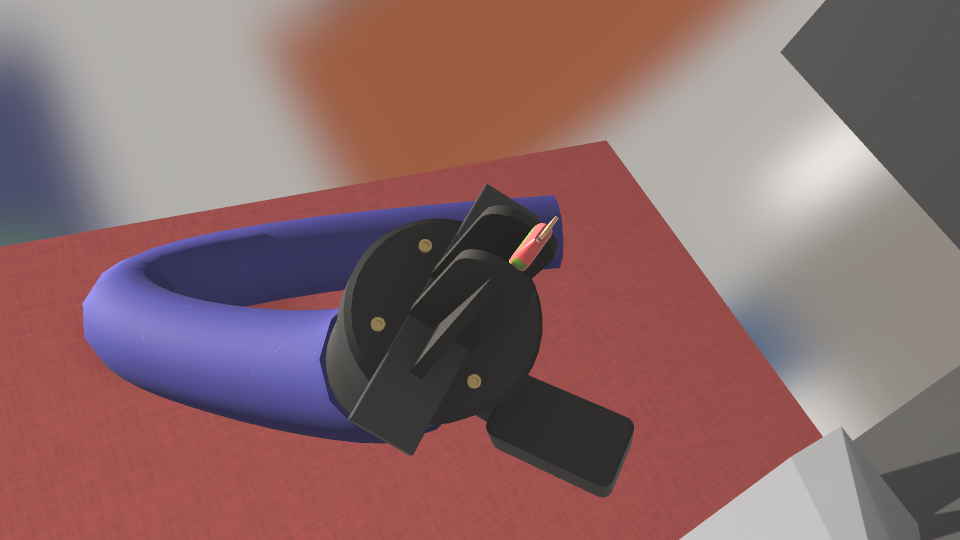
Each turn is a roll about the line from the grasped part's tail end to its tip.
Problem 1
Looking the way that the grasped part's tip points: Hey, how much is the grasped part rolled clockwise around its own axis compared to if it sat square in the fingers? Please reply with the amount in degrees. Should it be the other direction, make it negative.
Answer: -7

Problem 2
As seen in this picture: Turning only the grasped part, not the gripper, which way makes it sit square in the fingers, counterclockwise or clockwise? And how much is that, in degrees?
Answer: 7 degrees counterclockwise
